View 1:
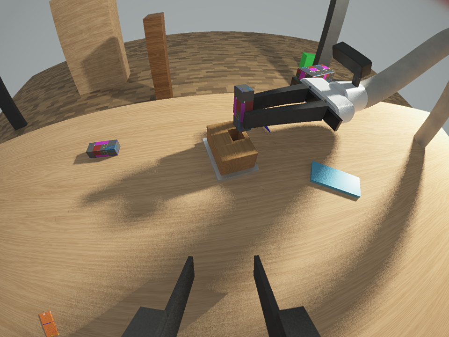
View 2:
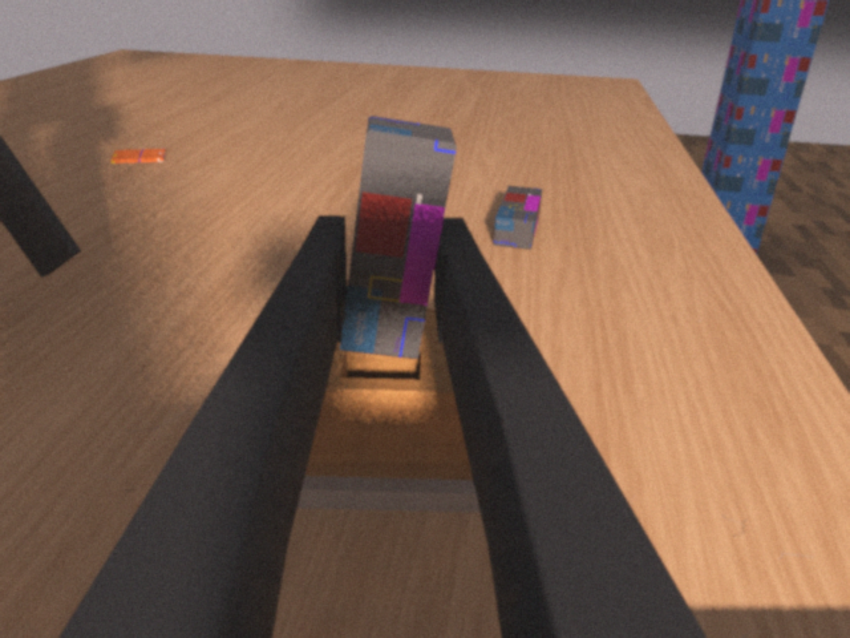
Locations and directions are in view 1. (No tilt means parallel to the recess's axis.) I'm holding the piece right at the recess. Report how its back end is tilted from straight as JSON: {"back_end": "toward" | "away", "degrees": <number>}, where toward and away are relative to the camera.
{"back_end": "away", "degrees": 6}
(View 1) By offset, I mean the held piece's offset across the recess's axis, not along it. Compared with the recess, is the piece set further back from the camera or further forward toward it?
Further back
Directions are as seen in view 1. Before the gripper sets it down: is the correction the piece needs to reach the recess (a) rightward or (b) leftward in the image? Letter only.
b
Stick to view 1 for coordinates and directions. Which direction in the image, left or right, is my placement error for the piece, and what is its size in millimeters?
Right, 5.8 mm
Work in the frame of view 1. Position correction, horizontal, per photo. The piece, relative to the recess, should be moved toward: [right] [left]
Left
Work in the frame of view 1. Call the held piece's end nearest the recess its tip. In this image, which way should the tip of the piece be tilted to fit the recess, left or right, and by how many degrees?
Left, 4 degrees
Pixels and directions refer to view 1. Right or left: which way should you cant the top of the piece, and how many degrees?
Right, 4 degrees
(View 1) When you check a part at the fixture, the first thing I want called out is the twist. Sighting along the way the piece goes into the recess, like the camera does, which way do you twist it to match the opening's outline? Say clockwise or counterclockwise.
clockwise
